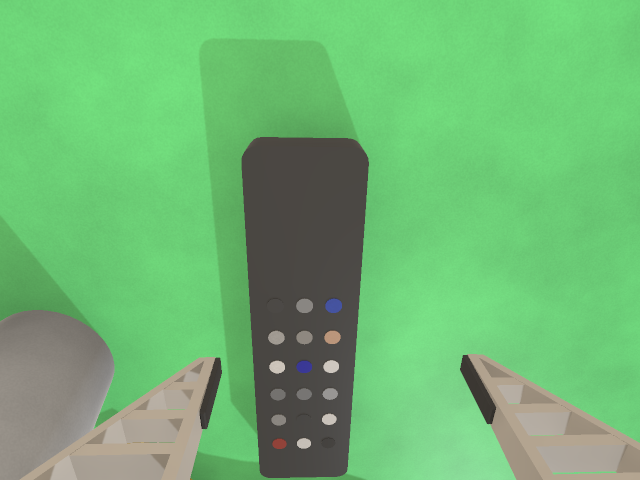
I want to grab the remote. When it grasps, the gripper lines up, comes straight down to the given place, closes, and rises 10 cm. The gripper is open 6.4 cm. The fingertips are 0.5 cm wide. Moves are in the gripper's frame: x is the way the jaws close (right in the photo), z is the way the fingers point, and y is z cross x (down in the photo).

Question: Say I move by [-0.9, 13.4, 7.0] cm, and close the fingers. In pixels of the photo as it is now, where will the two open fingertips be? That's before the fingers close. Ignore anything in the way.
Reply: [248, 467] and [363, 464]

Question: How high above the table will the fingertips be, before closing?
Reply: 0.4 cm

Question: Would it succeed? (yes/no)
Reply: no
